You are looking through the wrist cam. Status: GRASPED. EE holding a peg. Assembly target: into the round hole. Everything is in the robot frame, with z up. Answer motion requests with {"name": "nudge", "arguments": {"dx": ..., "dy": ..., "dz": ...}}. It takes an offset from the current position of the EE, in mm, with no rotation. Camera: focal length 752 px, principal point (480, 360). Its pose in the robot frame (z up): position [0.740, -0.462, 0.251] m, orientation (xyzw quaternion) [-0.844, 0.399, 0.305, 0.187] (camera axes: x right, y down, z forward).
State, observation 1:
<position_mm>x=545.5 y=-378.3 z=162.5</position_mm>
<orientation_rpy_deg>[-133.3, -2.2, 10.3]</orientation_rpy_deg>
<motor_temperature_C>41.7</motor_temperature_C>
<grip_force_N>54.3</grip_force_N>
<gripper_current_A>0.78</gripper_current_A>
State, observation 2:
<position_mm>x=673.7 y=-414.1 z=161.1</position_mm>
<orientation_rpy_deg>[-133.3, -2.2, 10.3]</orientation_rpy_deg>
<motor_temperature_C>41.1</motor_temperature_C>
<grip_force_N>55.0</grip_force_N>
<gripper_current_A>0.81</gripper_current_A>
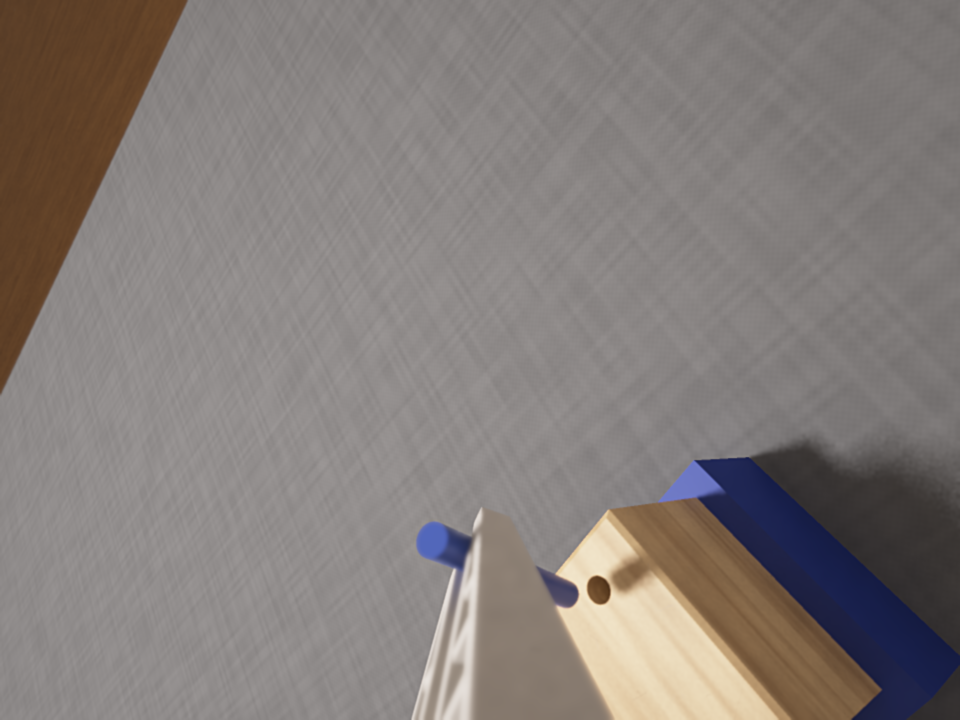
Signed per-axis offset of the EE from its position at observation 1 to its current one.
x=128.2 y=-35.8 z=-1.4

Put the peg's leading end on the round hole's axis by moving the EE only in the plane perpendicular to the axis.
{"name": "nudge", "arguments": {"dx": 0.0, "dy": -0.9, "dz": 0.0}}

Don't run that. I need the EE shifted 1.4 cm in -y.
{"name": "nudge", "arguments": {"dx": 0.0, "dy": -14.0, "dz": 0.0}}
